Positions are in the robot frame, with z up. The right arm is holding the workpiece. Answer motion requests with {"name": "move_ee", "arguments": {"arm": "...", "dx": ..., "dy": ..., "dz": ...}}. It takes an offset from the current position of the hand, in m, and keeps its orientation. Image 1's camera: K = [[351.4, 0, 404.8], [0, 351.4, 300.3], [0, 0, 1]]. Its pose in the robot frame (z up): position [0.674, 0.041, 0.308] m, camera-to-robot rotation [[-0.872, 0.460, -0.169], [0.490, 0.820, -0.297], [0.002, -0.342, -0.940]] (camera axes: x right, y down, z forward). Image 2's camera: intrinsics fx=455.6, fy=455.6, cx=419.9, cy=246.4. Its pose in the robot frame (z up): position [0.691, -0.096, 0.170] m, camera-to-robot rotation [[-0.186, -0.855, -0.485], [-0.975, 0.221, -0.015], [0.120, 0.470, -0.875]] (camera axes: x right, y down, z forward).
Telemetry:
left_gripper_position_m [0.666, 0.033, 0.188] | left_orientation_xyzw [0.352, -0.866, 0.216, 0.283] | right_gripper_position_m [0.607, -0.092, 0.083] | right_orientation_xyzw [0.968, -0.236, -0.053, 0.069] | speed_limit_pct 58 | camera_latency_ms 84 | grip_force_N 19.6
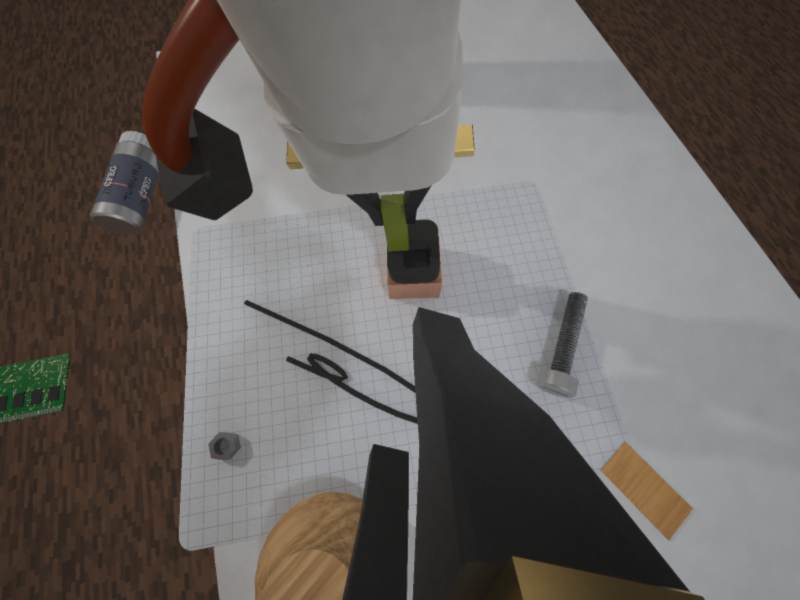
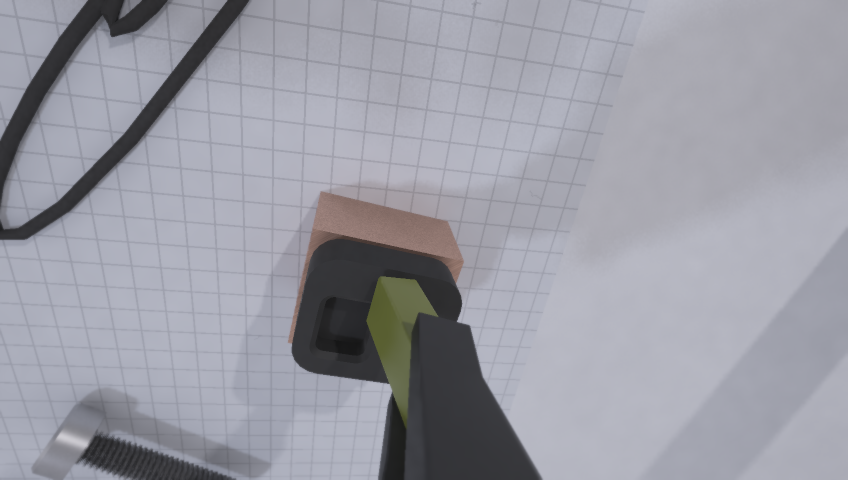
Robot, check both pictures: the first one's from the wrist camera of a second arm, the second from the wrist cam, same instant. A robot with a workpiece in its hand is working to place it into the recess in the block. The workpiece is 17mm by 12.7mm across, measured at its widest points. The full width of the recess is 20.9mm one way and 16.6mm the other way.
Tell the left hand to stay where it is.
{"name": "move_ee", "arguments": {"arm": "left", "dx": 0.000, "dy": 0.000, "dz": 0.000}}
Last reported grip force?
19.6 N
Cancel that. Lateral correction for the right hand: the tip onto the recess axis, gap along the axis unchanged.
{"name": "move_ee", "arguments": {"arm": "right", "dx": -0.008, "dy": 0.017, "dz": 0.001}}
